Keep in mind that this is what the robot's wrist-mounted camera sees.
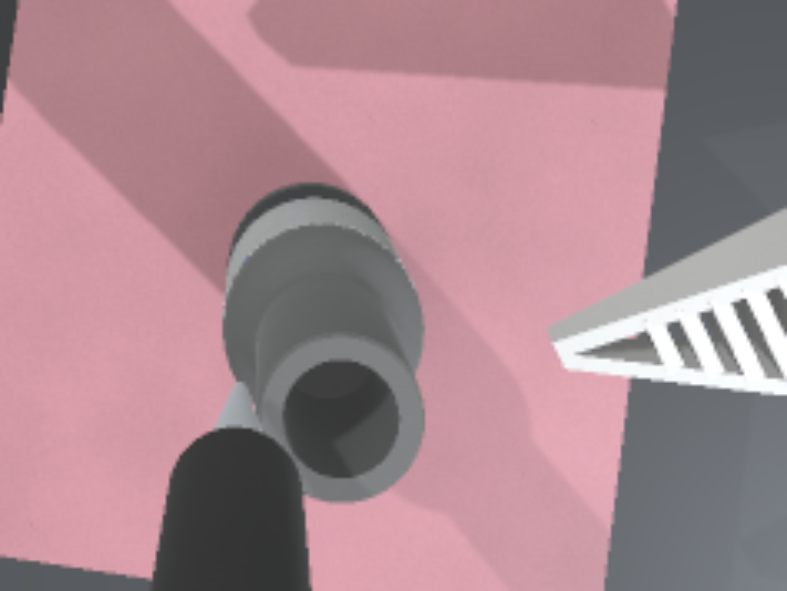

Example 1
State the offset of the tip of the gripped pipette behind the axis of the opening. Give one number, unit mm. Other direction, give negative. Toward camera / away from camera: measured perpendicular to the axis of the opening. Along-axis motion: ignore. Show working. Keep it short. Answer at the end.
Leading end at (240, 389), opening at (340, 419)
Gap along the axis ≈ 5.0 mm
Pushed straight in, it lands at (240, 373)
Its miss has a component of 53.6 px toward the viewer
Scale that way ≈ 9.19 px/mm
Offset = 53.6 / 9.19 = 5.8 mm
=> -5.8
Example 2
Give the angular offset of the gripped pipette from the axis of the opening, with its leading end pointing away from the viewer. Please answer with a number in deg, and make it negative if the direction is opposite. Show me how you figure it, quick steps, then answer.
If it were straight, the gripped pipette would be seen about 19° from end-on
It's seen about 19° from end-on
Its rear end leans 19 - 19 = 0°
=> 0
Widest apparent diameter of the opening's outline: 119 px
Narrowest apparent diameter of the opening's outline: 116 px
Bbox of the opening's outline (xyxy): [282, 359, 399, 478]
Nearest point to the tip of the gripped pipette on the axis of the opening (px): (344, 436)
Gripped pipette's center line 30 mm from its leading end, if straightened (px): (235, 521)
